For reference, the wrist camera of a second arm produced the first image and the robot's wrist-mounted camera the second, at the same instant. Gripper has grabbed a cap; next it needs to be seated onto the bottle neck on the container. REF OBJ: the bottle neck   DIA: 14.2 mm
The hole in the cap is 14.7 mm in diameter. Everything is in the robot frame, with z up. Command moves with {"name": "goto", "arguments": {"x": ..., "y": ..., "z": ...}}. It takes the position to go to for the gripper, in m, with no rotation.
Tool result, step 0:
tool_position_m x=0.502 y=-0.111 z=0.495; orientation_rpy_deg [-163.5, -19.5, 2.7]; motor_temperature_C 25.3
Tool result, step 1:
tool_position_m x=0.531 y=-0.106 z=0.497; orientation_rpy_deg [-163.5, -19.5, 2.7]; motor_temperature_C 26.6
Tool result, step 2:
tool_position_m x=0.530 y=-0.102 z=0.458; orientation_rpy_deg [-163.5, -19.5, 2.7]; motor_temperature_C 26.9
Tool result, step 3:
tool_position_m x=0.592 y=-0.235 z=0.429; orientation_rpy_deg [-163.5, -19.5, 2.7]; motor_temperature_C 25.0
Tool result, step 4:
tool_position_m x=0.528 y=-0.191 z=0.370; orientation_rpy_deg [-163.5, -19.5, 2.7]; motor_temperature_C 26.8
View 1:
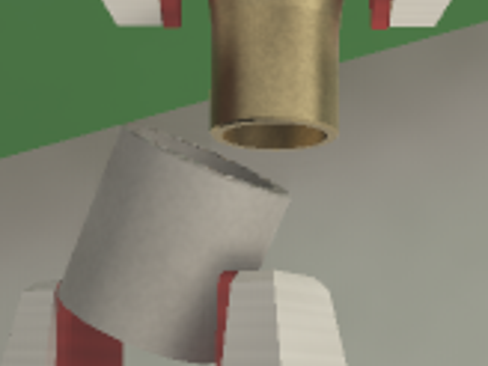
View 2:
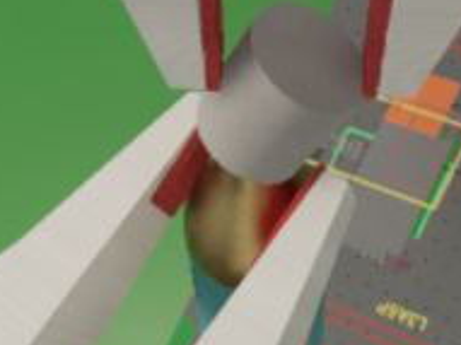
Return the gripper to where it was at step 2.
{"name": "goto", "arguments": {"x": 0.530, "y": -0.102, "z": 0.458}}
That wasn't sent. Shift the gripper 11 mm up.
{"name": "goto", "arguments": {"x": 0.528, "y": -0.191, "z": 0.381}}
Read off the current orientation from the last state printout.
[-163.5, -19.5, 2.7]
